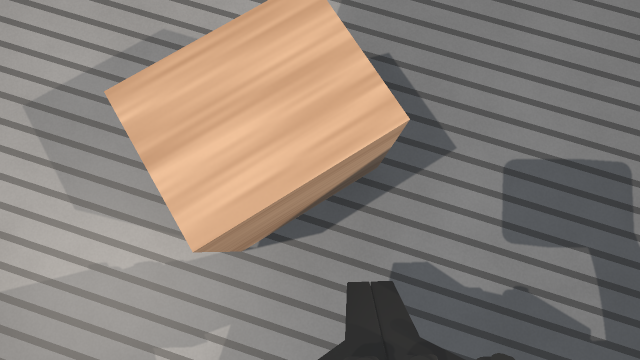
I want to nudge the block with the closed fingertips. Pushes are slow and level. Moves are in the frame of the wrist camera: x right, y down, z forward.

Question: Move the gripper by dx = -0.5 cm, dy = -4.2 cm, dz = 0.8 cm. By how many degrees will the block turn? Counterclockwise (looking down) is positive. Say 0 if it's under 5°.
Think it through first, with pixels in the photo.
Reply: The push goes from (369, 299) to (349, 145).
In the photo, it goes mostly up.
The center of mass is at (270, 137). Projected to the push's height, it's at (268, 133).
The push's line passes right of the center of mass.
Pushing up, right of the center of mass, turns it counterclockwise.
Answer: 19
